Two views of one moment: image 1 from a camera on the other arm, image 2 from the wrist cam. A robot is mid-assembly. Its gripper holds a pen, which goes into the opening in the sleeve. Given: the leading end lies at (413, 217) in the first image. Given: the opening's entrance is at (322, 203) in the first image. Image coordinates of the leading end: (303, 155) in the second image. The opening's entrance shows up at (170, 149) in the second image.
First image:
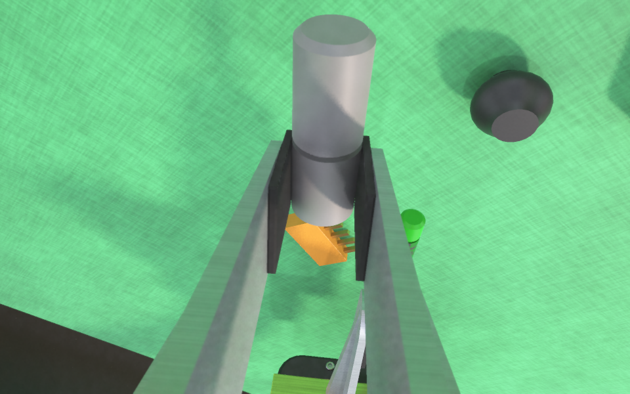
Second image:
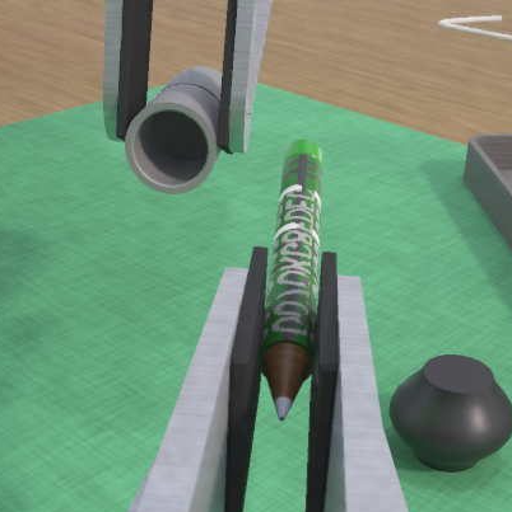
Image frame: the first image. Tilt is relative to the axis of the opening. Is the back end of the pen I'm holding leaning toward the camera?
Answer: No.
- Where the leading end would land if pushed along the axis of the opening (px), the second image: (303, 154)
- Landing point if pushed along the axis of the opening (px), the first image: (414, 214)
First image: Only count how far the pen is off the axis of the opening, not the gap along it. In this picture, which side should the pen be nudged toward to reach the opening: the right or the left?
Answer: It should be nudged toward the left.
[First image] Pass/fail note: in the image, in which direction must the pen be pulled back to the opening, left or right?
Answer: Left
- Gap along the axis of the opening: 1.2 mm
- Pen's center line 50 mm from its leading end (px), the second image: (293, 277)
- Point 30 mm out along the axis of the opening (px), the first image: (318, 266)
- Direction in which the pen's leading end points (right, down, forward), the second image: [0.05, -0.57, 0.82]
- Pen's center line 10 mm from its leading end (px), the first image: (407, 235)
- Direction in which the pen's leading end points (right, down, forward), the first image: [0.03, -0.60, -0.80]
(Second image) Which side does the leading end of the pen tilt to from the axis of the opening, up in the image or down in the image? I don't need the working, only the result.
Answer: Up
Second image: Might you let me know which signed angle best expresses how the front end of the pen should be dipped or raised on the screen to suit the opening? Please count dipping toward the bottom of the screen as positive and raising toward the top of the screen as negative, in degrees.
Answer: +9.0°
